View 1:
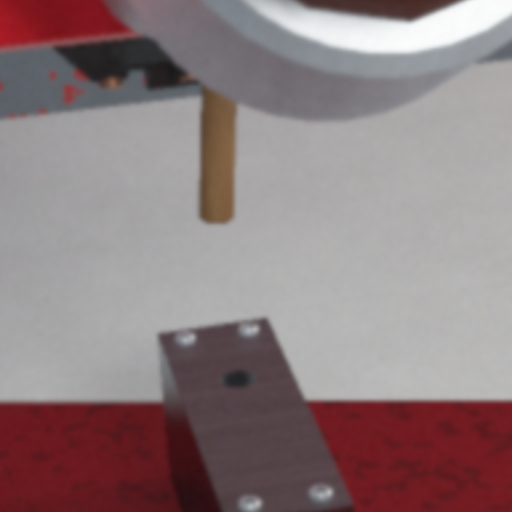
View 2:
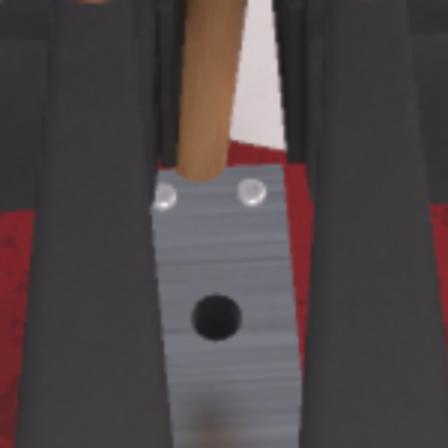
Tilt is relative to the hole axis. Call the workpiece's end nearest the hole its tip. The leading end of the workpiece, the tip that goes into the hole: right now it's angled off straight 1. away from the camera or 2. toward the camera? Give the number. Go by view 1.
2

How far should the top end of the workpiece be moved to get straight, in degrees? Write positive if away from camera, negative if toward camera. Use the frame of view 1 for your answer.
-3°

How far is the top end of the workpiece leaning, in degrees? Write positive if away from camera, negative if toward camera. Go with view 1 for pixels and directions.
+3°

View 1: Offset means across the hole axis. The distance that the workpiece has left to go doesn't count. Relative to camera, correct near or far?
Near

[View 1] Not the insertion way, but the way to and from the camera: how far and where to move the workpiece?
1.9 mm closer to the camera

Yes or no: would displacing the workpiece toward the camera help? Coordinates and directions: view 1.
Yes

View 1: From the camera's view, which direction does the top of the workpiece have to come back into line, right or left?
Left

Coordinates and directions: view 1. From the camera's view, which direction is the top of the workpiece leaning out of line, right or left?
Right

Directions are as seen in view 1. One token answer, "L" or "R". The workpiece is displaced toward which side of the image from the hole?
L

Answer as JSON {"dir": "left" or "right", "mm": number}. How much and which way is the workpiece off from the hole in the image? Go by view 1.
{"dir": "left", "mm": 2.1}
